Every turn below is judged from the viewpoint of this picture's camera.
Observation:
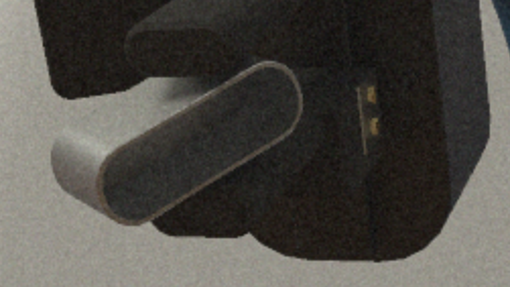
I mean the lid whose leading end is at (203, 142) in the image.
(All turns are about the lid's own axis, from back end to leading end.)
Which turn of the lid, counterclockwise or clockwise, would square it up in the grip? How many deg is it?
Clockwise, 16 deg
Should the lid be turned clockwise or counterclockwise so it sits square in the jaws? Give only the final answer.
Clockwise
